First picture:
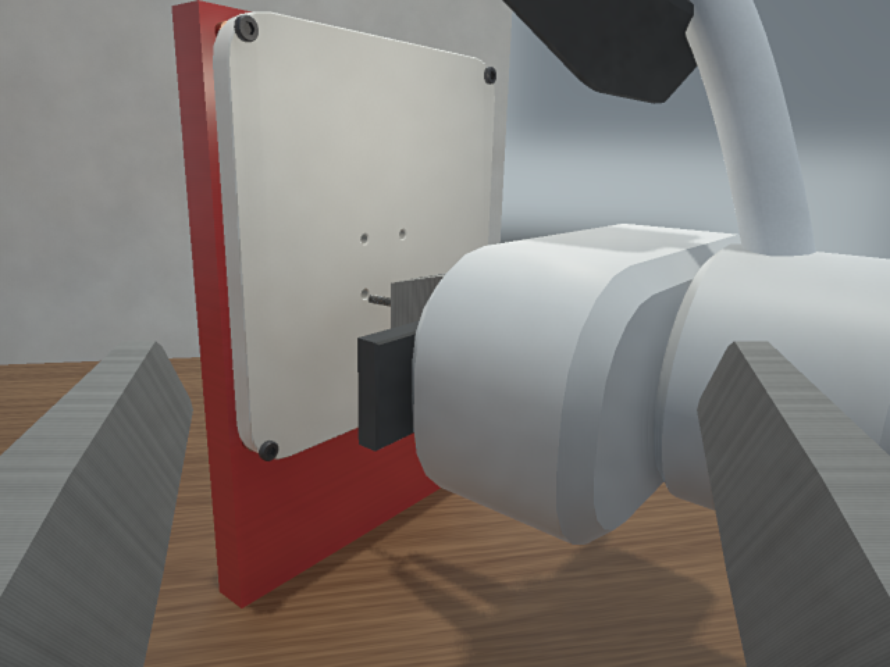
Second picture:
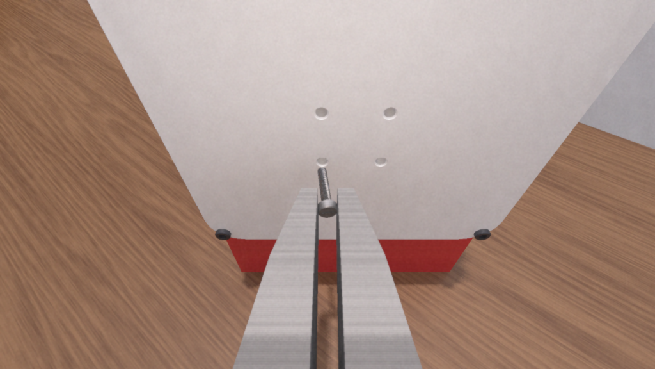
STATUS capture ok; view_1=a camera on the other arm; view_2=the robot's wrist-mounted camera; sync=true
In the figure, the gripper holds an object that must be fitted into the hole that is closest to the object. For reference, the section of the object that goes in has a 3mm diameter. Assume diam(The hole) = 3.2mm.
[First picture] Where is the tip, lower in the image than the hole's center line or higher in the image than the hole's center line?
Lower
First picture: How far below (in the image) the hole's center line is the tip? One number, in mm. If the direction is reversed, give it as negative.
1
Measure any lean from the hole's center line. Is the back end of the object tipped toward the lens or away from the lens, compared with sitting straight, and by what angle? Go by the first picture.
Away from the lens, 7°
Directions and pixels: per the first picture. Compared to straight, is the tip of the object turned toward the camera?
Yes
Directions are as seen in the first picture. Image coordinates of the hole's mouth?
(365, 294)
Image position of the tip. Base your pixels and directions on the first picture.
(370, 298)
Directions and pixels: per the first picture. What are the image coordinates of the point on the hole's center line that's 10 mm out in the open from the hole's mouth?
(386, 299)
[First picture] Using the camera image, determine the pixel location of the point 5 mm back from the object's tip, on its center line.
(382, 300)
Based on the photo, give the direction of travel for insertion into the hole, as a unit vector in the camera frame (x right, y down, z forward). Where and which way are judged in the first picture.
[-0.78, -0.19, 0.59]
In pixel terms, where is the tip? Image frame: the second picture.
(321, 170)
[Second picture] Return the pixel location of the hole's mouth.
(322, 162)
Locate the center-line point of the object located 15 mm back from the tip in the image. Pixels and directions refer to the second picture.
(327, 208)
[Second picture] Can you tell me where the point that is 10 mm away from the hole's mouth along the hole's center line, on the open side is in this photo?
(321, 185)
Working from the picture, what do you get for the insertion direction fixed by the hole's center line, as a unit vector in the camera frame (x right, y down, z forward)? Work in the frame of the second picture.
[0.00, -0.76, 0.65]
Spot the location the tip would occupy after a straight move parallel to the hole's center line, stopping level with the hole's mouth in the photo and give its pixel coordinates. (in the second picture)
(321, 164)
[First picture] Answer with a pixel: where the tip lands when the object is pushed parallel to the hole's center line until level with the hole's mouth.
(365, 297)
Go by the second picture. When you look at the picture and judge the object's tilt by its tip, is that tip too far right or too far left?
The tip is too far left.
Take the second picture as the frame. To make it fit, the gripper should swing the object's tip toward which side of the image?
Right
